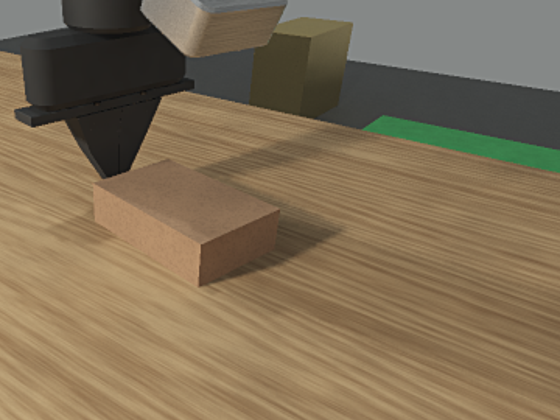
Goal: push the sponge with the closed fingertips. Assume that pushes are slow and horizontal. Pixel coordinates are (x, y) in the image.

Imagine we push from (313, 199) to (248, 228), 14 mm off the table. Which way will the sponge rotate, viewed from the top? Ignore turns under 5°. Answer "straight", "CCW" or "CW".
CW
